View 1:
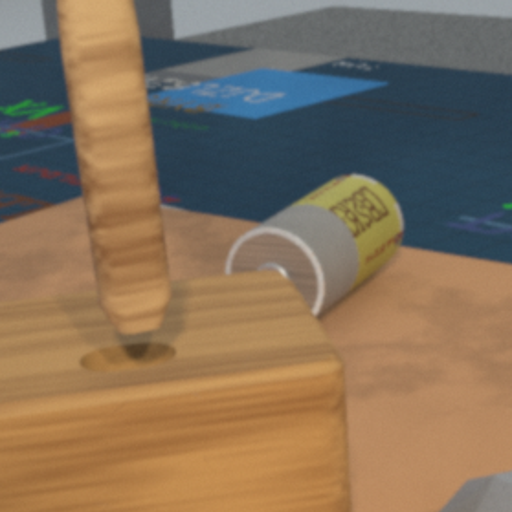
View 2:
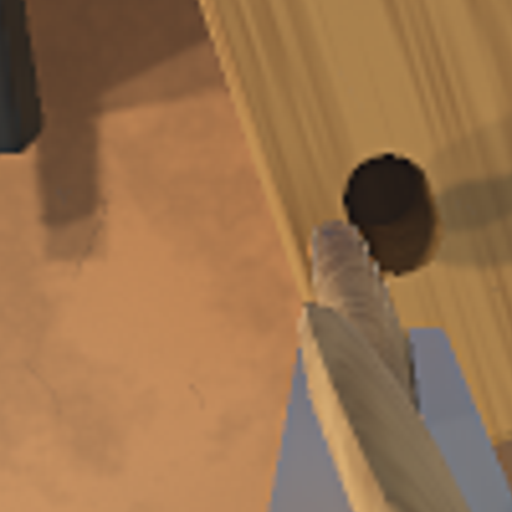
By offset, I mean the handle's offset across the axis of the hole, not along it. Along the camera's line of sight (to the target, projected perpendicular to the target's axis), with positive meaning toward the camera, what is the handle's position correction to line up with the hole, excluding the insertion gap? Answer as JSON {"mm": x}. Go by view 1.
{"mm": -6.7}

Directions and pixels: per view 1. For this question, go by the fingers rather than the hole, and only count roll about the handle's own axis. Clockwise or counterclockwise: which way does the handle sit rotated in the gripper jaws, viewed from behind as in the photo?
Counterclockwise

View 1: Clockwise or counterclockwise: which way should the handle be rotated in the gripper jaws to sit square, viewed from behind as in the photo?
Clockwise

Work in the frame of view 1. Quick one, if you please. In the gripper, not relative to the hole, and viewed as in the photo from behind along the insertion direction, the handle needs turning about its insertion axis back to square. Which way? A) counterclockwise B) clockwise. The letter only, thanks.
B

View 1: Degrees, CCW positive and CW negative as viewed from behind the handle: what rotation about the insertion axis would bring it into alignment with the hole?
-10°

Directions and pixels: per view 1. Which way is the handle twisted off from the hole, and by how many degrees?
Counterclockwise, 10°

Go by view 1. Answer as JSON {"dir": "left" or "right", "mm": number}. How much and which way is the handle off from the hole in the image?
{"dir": "right", "mm": 2.1}
